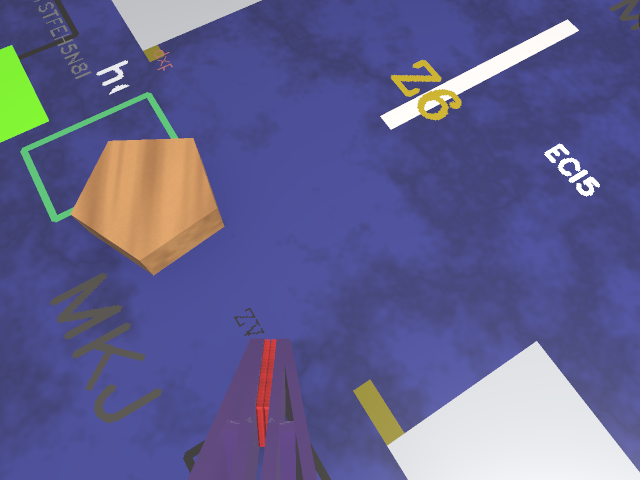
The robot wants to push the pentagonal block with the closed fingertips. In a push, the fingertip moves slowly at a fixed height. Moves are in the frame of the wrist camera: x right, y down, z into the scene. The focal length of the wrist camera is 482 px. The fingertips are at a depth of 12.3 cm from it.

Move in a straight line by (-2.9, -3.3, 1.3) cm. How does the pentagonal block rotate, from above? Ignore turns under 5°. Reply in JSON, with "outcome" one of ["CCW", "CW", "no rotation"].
{"outcome": "no rotation"}

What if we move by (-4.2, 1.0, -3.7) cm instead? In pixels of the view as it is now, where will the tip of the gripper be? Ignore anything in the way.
(14, 465)
